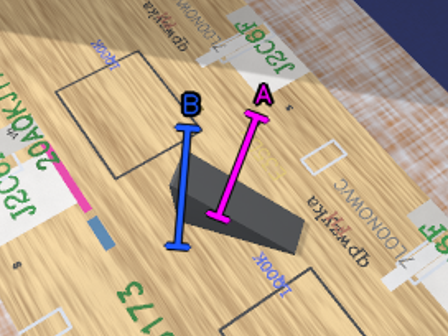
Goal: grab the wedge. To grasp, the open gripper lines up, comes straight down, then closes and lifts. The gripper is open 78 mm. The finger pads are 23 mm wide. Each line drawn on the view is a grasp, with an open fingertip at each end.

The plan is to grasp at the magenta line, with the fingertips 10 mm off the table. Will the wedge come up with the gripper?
No
